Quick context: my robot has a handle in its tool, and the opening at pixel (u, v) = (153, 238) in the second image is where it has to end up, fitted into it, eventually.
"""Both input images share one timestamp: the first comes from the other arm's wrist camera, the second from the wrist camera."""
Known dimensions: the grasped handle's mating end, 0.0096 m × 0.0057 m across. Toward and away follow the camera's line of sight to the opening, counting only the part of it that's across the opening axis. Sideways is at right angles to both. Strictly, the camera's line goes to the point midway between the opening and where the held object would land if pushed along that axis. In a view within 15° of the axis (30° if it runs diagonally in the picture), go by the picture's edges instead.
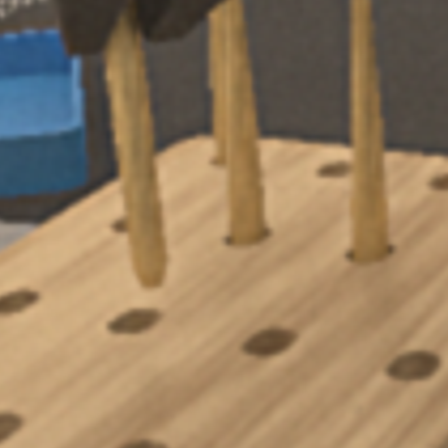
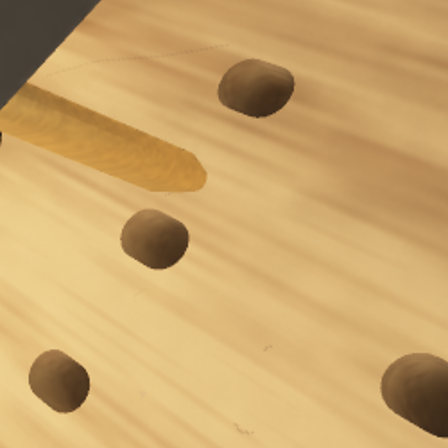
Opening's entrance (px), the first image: (135, 320)
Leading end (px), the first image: (153, 286)
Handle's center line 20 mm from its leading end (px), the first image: (138, 171)
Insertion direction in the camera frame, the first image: [0.12, 0.87, 0.48]
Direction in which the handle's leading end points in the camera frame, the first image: [0.14, 0.95, 0.27]
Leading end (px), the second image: (190, 180)
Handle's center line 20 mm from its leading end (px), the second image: (83, 136)
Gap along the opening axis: 11.2 mm
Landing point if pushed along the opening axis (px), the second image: (230, 208)
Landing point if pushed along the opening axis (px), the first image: (157, 345)
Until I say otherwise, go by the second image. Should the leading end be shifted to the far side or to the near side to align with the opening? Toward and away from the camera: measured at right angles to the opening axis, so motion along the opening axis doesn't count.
Far side
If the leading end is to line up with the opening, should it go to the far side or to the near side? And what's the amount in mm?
7.4 mm to the far side
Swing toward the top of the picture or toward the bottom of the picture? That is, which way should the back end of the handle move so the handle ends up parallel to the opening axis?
Up
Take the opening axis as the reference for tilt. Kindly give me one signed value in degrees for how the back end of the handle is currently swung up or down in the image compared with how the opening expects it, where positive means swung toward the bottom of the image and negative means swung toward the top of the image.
+9°
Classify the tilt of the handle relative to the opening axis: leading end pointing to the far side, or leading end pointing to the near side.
Near side
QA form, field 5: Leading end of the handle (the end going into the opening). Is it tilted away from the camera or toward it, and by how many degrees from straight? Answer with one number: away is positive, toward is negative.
-9°
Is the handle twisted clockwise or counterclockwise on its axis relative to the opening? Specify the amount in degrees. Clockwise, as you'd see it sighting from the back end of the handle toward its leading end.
22 degrees counterclockwise
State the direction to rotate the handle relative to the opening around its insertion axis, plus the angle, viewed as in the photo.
clockwise, 22°
